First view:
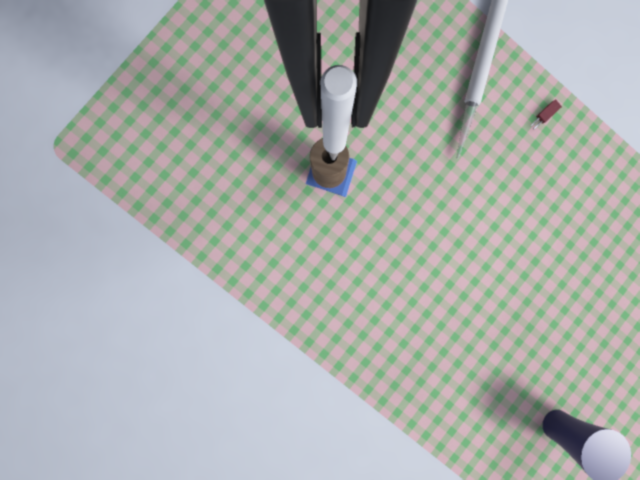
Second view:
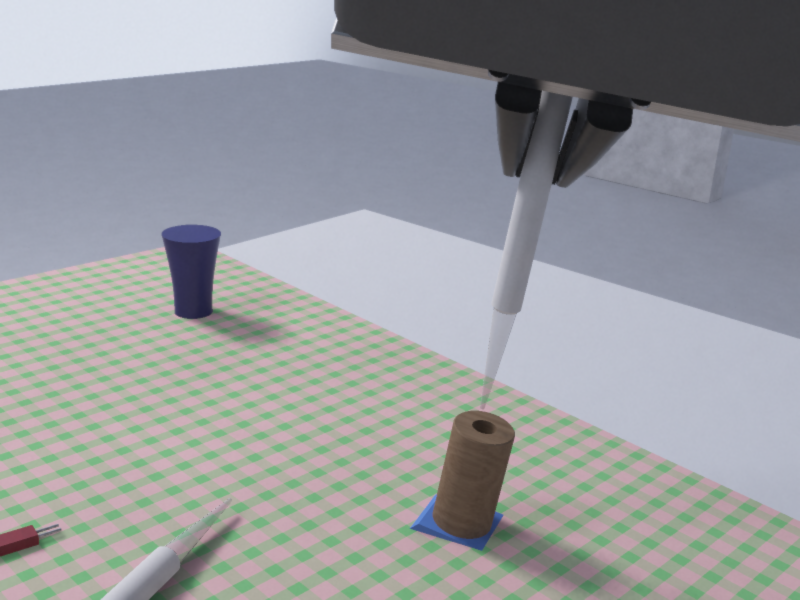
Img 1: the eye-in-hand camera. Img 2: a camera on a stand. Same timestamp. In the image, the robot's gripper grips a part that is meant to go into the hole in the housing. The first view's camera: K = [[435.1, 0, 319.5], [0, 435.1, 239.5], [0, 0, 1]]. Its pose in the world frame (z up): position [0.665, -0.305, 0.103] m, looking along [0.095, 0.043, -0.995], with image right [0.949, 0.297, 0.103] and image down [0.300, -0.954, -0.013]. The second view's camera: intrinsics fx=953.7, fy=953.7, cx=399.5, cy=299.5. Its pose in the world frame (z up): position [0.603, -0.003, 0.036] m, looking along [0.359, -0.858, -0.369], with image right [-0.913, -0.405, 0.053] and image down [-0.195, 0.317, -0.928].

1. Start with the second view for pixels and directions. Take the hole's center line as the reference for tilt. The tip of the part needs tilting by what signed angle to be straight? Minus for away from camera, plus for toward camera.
-3°
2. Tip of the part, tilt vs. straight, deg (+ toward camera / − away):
3°
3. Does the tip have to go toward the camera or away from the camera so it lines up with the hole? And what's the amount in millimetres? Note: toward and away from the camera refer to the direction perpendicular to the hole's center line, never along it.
toward, 2.3 mm
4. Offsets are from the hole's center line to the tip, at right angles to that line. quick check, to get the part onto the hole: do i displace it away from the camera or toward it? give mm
toward the camera, 2.3 mm
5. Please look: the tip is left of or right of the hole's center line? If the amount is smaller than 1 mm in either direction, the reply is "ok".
left
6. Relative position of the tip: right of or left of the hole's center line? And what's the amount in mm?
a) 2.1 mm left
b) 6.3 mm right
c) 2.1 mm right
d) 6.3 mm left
a
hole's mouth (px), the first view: (329, 156)
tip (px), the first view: (333, 158)
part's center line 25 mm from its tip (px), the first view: (334, 147)
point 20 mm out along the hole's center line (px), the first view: (329, 145)
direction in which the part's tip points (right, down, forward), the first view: [0.02, 0.00, 1.00]
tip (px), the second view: (482, 408)
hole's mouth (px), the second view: (484, 426)
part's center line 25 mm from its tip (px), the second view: (499, 335)
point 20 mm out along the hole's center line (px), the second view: (498, 371)
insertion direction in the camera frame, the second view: [-0.17, 0.90, 0.41]
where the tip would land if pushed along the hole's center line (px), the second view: (478, 421)
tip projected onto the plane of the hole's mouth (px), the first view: (333, 161)
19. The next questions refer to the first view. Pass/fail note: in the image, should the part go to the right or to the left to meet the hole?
To the left
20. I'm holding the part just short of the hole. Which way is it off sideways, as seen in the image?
Right.
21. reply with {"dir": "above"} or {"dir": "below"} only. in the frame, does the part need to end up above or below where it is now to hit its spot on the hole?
{"dir": "above"}
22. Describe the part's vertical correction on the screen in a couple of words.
Move it up
